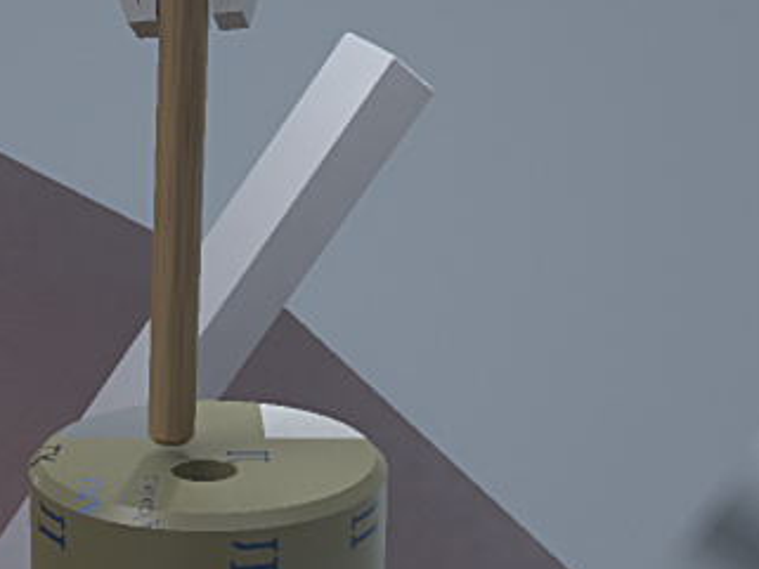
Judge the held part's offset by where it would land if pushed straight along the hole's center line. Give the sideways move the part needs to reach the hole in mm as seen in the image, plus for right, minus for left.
+4 mm
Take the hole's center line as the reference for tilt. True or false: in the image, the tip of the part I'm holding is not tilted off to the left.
False
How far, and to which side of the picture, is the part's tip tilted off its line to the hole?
2° to the left
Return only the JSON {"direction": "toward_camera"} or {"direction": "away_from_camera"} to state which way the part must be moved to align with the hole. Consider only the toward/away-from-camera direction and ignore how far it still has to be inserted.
{"direction": "toward_camera"}
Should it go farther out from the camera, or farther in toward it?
Farther in toward the camera, 6 mm.
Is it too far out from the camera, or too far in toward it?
Too far out from the camera, 6 mm.
